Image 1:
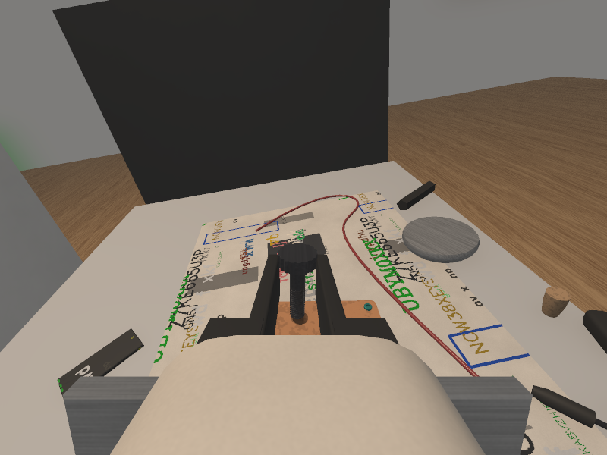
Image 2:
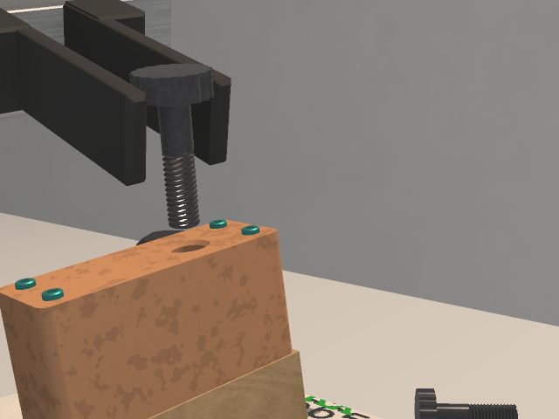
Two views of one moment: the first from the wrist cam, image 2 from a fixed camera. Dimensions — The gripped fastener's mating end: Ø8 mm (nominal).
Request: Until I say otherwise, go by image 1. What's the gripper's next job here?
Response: Swing the gripped fastener's rear end 7° closer to the camera, pivoting on its tip. Shift the gripped fastener 1.6 mm right and 2.8 mm farther from the camera. Then slide it straight in.
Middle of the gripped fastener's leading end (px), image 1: (297, 314)
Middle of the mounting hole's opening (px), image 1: (300, 316)
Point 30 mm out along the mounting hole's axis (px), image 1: (300, 275)
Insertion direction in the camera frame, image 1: [0.00, 0.86, 0.50]
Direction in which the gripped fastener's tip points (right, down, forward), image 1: [0.00, 0.92, 0.39]
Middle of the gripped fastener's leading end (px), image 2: (184, 224)
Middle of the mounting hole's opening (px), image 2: (187, 246)
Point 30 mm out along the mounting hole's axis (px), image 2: (169, 125)
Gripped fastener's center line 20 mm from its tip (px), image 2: (177, 145)
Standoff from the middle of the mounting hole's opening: 4.9 mm
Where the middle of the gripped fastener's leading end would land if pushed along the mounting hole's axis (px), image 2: (186, 242)
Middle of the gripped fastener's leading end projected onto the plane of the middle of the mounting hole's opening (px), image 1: (297, 320)
